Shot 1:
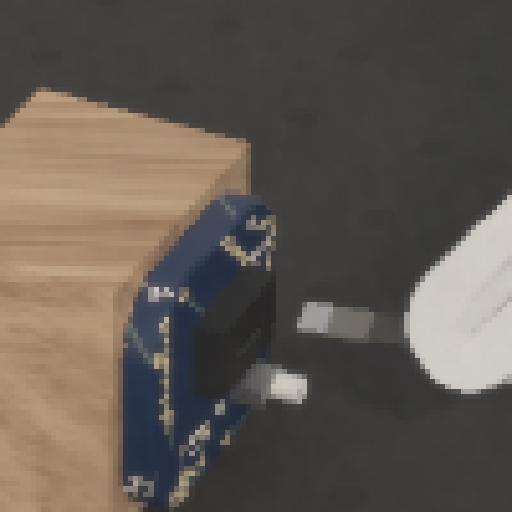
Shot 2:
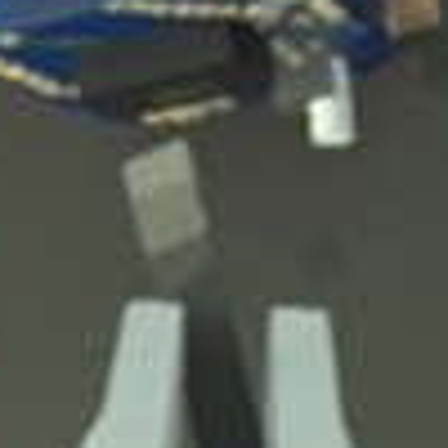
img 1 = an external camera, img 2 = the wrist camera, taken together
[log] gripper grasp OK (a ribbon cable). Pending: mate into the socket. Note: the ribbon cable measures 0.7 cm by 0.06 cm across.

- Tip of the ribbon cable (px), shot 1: (301, 316)
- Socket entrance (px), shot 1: (250, 336)
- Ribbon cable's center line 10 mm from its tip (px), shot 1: (370, 326)
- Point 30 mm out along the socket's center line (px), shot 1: (443, 391)
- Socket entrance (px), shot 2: (177, 92)
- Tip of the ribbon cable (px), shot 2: (153, 152)
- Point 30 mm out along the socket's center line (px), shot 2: (198, 373)
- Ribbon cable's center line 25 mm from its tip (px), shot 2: (215, 388)
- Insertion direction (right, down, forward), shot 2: [-0.08, -0.98, 0.20]
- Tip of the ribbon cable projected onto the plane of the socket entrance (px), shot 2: (148, 78)
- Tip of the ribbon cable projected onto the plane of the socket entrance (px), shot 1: (250, 302)

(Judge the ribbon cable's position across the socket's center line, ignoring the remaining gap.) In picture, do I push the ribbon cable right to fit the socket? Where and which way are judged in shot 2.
Yes

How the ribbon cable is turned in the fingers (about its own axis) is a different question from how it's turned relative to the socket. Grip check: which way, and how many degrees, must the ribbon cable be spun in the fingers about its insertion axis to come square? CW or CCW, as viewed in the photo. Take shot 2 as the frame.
CW 27°

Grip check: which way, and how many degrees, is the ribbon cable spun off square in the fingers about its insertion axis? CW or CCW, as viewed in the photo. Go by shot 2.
CCW 27°

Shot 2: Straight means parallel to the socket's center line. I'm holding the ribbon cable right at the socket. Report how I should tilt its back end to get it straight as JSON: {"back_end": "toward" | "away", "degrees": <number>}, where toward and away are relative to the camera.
{"back_end": "away", "degrees": 6}

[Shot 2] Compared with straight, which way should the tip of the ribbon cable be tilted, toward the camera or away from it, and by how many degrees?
Toward the camera, 6°

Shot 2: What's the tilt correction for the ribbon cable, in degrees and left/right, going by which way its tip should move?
10° right

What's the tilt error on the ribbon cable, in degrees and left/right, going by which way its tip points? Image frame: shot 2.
10° left

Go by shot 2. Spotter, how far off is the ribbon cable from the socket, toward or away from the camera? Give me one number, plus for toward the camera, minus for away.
+5.2 mm

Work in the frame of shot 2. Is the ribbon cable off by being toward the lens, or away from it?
Toward the lens, 5.2 mm.

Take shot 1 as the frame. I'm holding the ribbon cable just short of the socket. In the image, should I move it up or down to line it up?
down

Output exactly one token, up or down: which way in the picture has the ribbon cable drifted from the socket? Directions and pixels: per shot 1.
up

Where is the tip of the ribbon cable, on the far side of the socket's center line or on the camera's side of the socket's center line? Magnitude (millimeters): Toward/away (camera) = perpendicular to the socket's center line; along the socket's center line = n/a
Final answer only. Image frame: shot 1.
Camera's side, 3.7 mm

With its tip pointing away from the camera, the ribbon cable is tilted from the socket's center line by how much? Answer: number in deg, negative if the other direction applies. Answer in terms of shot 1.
-9
